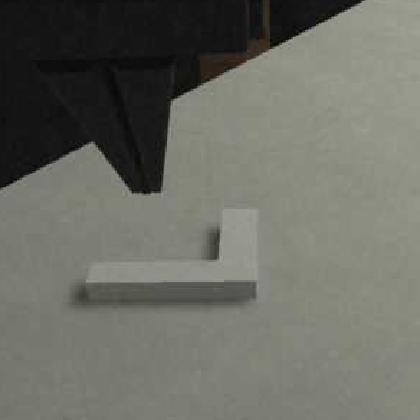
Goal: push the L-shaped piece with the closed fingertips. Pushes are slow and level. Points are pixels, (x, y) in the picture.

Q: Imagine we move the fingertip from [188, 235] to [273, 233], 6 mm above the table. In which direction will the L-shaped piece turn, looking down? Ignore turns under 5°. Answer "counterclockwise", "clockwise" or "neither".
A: clockwise
